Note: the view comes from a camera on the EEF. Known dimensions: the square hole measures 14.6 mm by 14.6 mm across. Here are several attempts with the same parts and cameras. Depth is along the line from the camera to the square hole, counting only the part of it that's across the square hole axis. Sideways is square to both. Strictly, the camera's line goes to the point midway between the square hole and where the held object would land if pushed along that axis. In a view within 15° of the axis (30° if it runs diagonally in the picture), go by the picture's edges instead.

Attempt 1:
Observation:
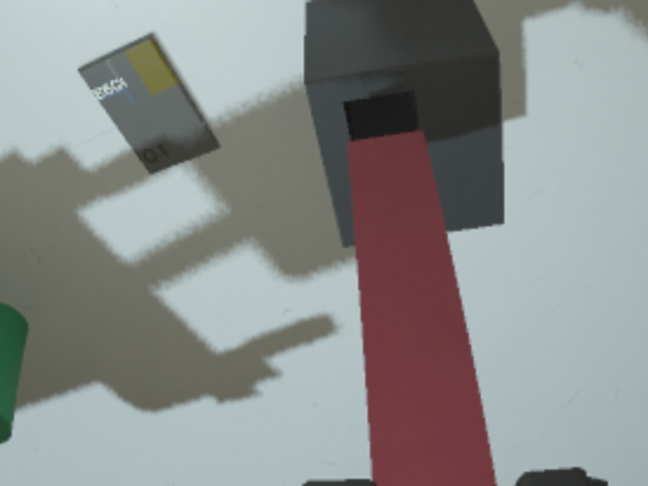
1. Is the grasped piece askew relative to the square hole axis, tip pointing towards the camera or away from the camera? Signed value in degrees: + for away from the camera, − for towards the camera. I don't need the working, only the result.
0

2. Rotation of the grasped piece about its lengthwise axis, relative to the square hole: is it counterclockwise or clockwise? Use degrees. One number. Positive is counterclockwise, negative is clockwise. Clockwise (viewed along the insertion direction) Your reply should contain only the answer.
0

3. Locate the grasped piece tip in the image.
(389, 166)

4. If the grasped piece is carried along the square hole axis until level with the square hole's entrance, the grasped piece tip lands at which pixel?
(383, 125)

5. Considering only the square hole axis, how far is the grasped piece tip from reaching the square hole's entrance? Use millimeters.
14 mm

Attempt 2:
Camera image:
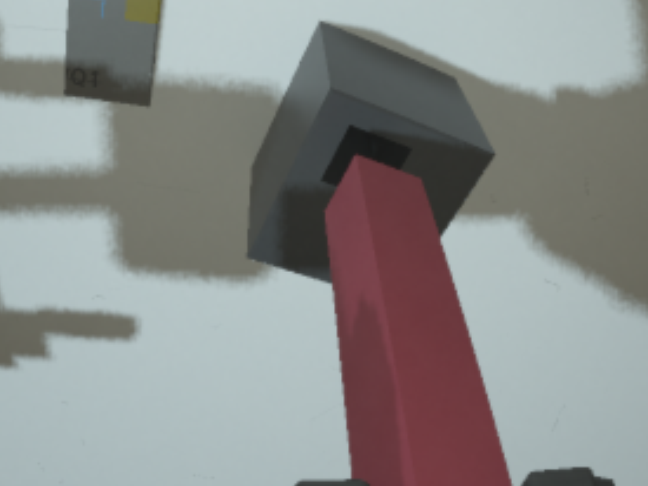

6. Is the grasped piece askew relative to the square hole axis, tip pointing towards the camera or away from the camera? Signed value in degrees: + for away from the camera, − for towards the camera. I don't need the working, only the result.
0

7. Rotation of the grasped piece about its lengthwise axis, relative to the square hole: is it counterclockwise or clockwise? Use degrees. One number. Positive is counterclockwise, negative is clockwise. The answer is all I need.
0

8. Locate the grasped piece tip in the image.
(372, 195)

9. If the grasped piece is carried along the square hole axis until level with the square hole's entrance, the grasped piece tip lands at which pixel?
(365, 163)

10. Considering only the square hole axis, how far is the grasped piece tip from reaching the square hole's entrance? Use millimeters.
12 mm

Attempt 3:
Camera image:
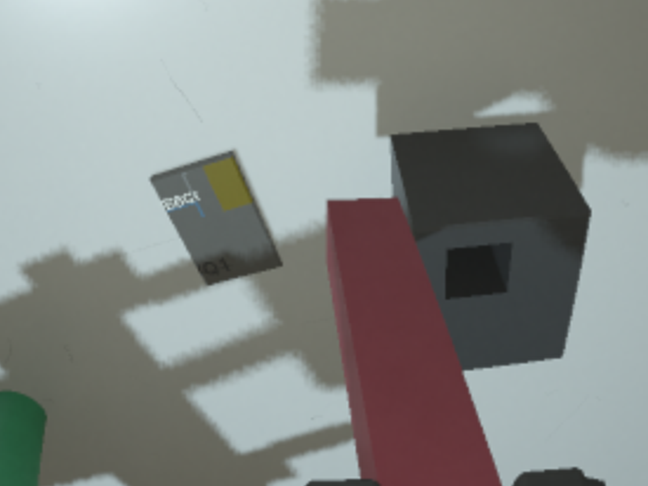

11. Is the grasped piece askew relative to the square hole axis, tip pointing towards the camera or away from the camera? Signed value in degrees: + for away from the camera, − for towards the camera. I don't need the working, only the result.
6

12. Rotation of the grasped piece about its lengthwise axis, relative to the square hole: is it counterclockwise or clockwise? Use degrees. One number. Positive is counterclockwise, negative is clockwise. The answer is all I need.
-6

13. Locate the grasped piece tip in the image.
(361, 229)

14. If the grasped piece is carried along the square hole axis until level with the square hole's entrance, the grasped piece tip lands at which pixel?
(360, 225)

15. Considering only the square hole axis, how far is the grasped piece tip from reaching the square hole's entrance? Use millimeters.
1 mm

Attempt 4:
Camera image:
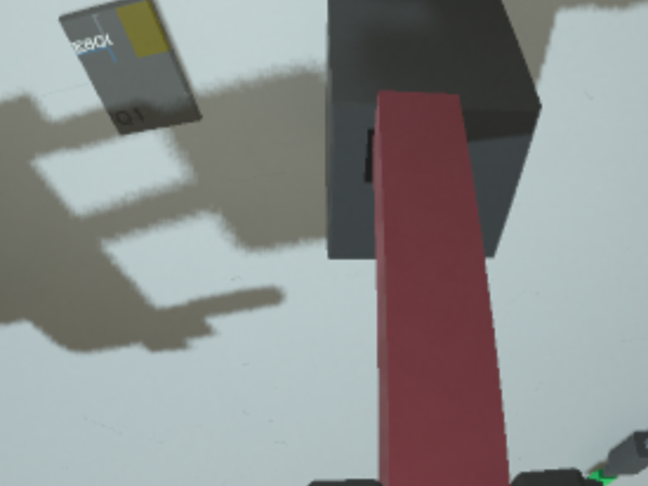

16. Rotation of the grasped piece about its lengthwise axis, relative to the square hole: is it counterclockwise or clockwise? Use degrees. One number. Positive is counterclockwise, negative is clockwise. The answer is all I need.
0

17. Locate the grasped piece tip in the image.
(414, 122)

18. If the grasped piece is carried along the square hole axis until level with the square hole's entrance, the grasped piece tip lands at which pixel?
(413, 116)

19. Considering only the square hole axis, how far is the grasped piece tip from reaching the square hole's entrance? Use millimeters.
2 mm

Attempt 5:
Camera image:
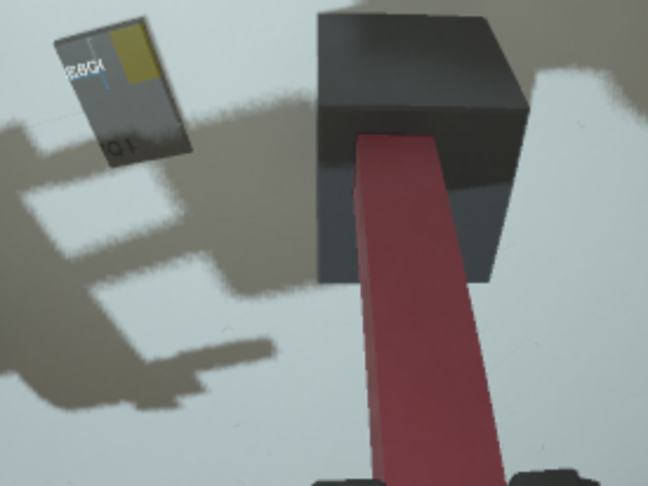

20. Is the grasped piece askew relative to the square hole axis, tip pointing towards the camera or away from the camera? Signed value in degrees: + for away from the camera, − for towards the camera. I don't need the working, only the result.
0

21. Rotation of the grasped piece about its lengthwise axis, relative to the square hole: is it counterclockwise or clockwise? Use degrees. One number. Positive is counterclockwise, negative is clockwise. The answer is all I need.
0

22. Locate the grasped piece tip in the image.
(392, 165)

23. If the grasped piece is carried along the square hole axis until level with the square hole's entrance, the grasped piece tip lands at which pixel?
(392, 165)

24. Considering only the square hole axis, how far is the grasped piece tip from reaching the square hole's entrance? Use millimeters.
0 mm

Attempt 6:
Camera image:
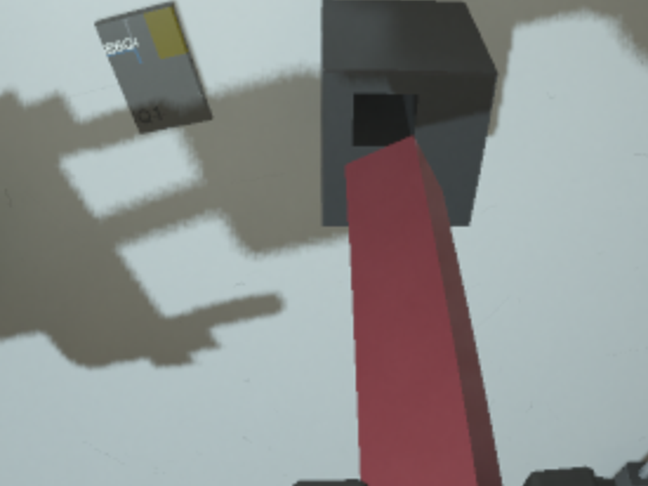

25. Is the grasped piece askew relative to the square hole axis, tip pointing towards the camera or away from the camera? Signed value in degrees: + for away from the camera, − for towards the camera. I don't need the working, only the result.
2

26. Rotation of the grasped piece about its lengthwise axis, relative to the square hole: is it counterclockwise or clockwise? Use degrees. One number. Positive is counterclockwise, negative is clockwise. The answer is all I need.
29

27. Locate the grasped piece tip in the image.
(394, 177)

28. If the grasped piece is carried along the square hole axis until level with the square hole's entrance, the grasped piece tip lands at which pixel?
(382, 100)

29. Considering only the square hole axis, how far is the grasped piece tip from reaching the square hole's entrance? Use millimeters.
28 mm

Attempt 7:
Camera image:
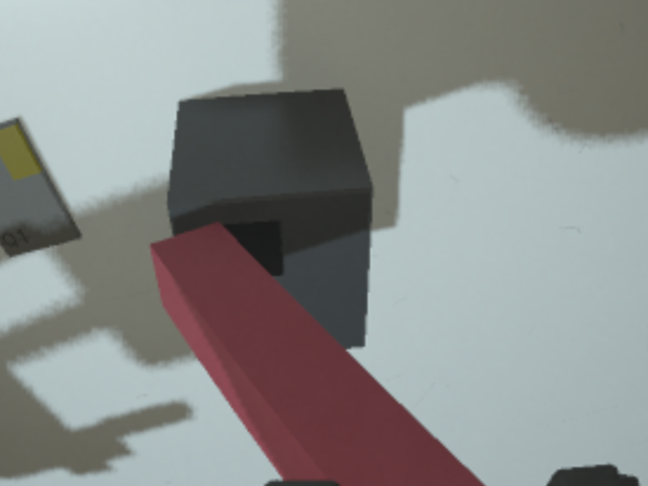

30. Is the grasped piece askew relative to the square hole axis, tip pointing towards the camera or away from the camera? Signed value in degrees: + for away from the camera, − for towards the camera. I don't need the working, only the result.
14

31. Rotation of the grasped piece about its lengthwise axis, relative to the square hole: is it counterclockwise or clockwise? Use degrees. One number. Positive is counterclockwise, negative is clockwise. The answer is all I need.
-1

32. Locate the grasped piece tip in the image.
(189, 264)

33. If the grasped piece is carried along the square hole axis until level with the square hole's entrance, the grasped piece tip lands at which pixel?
(190, 249)

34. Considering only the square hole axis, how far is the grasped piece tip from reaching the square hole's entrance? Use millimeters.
4 mm

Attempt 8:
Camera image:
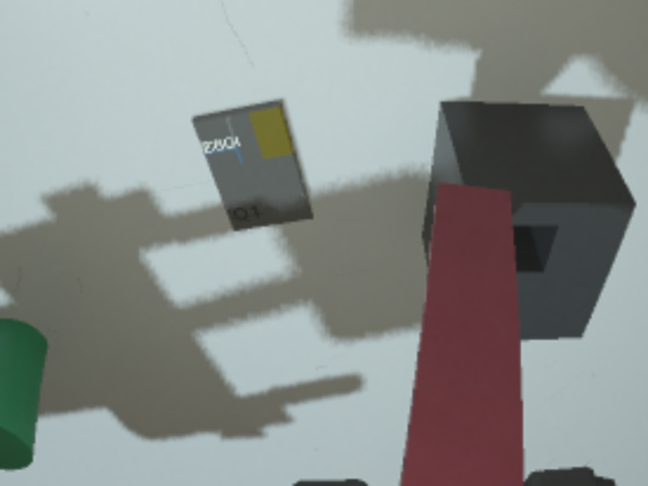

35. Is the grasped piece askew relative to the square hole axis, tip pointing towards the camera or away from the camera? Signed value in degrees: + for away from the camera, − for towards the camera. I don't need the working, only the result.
13

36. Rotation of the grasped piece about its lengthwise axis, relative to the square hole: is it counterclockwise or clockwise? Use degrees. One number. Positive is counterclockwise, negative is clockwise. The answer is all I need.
0

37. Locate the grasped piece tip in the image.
(469, 217)

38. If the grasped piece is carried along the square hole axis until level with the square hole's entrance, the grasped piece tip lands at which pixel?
(464, 200)

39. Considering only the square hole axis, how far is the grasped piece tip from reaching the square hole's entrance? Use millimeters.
5 mm
